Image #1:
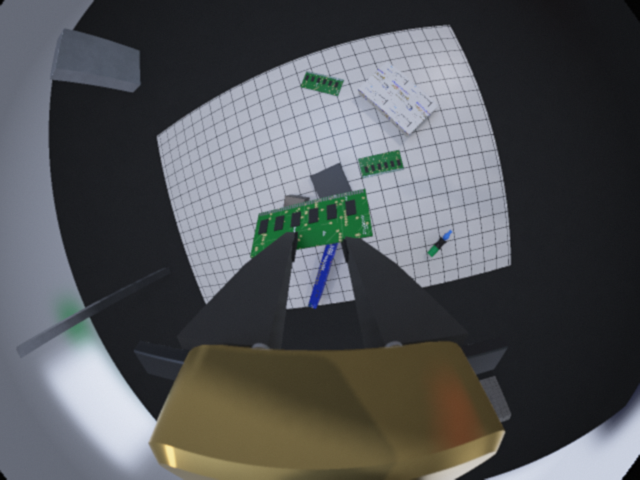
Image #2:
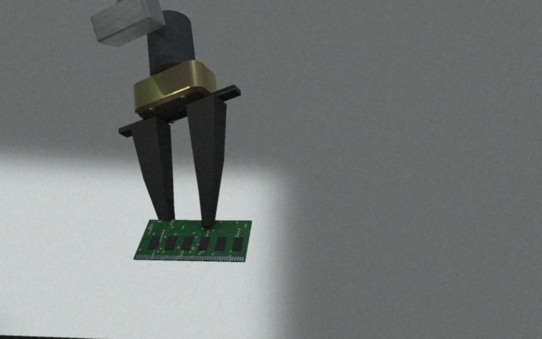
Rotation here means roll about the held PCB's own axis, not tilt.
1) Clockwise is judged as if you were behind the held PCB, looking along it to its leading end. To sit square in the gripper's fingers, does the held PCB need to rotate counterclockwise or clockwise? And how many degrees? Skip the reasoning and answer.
20° clockwise
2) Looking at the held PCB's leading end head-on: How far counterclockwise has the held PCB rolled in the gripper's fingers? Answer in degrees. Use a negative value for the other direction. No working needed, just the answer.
-20
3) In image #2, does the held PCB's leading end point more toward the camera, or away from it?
Toward
